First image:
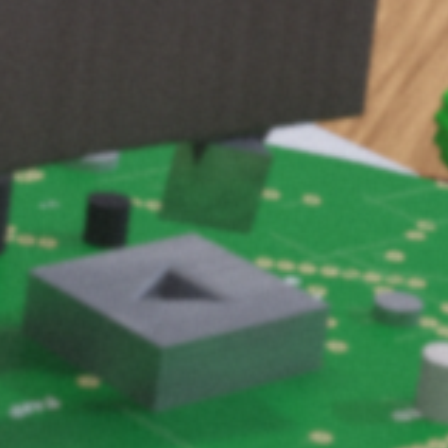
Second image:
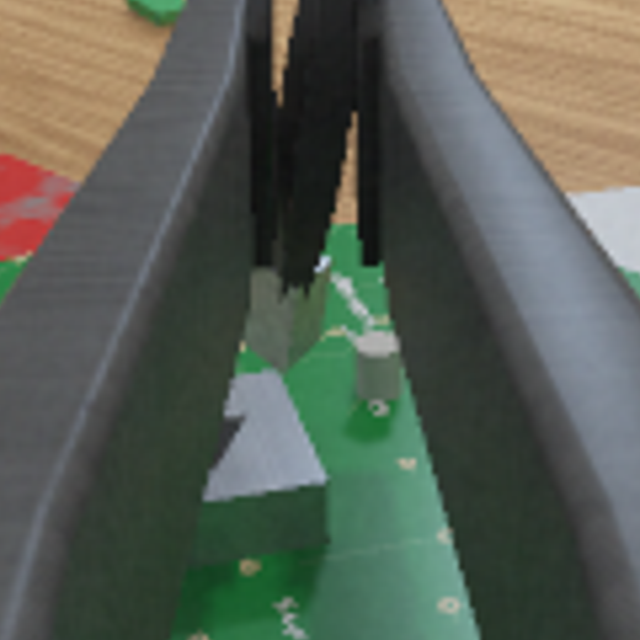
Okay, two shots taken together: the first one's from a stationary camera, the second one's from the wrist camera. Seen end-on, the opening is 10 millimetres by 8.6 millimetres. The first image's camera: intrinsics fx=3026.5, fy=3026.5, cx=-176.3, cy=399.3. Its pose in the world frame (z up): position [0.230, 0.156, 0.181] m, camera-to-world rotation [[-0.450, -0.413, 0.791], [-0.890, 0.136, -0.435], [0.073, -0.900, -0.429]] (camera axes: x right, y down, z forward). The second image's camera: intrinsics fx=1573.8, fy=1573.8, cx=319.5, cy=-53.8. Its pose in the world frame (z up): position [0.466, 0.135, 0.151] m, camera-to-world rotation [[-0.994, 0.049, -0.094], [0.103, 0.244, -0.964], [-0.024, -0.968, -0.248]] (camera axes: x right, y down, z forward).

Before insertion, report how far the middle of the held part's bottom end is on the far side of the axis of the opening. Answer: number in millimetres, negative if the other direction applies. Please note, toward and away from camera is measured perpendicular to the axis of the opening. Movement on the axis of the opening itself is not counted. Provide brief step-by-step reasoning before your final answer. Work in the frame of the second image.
The second image: tip at (278, 350), opening at (203, 437)
The first image: tip at (201, 214), opening at (178, 287)
Let g be the gap along the axis, d the offset away from the second image's camera, and s the offset to the right in the second image
s ≈ 8.2 mm
In the second image it looks 7.9 mm out along the axis: 0.85 g + 0.52 d - 0.01 s = 7.9
In the first image it looks 1.2 mm across the axis (right is positive): 0.83 d + 0.56 s = 1.2
Solving: g = 11.9 mm, d = -4.1 mm
=> -4.1
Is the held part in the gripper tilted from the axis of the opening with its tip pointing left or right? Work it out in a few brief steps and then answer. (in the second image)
Tip at (278, 350)
30 mm back along its center line: (320, 69)
If it were straight, that would be at (268, 71)
The difference has a component of 51.7 px right
At about 10.23 px/mm, that's 51.7 / 10.23 = 5.1 mm
Its upper end leans asin(5.1 / 30) = 10° that way, so its tip points left
=> Left
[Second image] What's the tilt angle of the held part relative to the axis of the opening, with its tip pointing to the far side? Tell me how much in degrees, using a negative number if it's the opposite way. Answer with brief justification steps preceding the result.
If it were straight, the held part would be seen about 61° from end-on
It's seen about 64° from end-on
Its upper end leans 64 - 61 = 3° to the far side, so its tip points to the near side
=> -3
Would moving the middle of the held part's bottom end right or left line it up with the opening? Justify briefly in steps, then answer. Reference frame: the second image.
Tip at (278, 350), opening at (203, 437)
Gap along the axis ≈ 11.9 mm
Pushed straight in, it lands at (282, 454)
Its miss has a component of 78.0 px right
Scale that way ≈ 9.55 px/mm
Offset = 78.0 / 9.55 = 8.2 mm
=> Left
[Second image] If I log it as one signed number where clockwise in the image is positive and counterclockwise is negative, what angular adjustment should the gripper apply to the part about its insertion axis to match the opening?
-6°
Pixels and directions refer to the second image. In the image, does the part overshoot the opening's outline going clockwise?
Yes.
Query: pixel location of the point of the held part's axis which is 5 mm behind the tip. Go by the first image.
(213, 170)
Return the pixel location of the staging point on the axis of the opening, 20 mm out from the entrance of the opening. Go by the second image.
(194, 264)
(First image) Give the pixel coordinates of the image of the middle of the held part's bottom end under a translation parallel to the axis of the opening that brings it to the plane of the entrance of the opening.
(186, 323)
